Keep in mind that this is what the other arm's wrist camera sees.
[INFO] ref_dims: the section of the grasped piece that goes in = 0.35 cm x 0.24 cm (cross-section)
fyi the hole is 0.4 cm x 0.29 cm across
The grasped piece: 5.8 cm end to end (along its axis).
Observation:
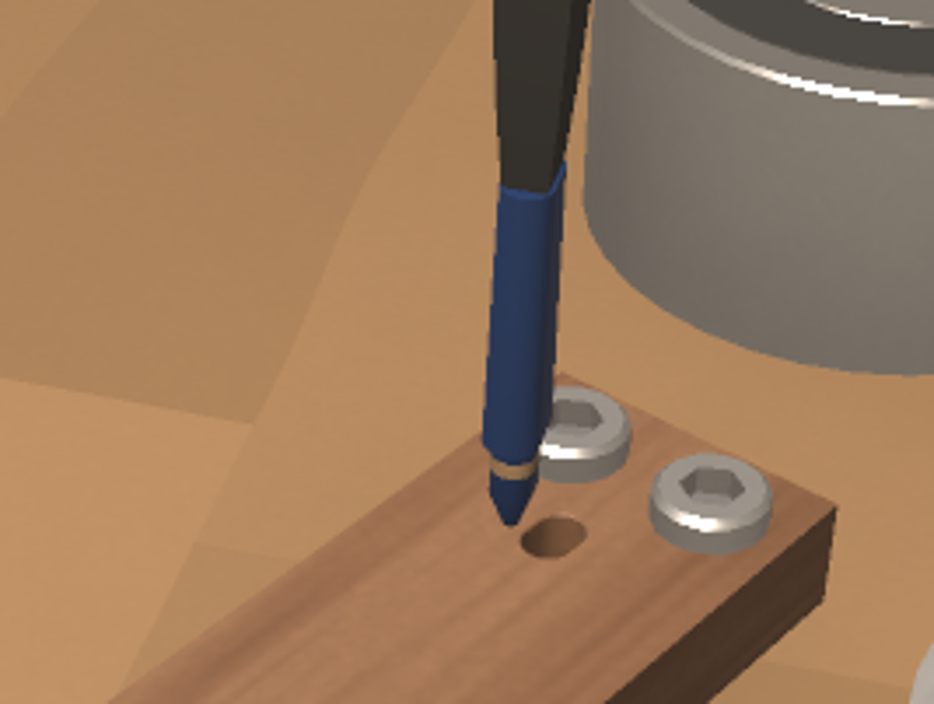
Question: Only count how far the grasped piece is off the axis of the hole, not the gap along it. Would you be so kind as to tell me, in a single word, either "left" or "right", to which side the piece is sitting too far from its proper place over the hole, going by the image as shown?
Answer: left

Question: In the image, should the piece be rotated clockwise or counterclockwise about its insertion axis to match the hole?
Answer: clockwise

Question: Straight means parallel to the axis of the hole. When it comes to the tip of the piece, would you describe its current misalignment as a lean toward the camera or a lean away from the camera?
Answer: Toward
